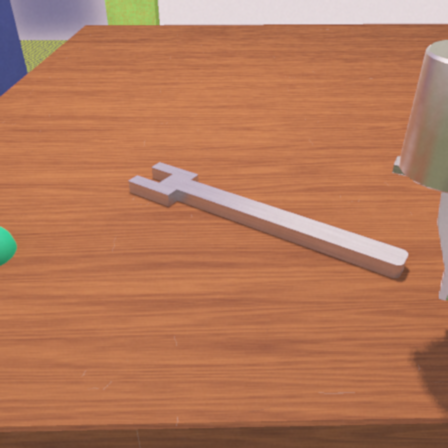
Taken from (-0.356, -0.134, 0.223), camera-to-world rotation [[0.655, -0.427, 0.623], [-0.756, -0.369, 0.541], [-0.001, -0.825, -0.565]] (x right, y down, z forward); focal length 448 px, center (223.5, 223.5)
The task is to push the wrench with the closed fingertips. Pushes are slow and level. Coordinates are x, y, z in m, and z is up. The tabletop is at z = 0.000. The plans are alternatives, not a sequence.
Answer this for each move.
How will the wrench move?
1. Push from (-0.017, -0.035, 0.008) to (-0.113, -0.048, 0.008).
It slides, and turns clockwise by about 20° (seen from above).
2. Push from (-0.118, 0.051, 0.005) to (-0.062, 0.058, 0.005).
It slides, and turns counterclockwise by about 20° (seen from above).
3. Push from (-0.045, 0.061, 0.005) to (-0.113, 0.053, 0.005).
It slides, and turns clockwise by about 20° (seen from above).
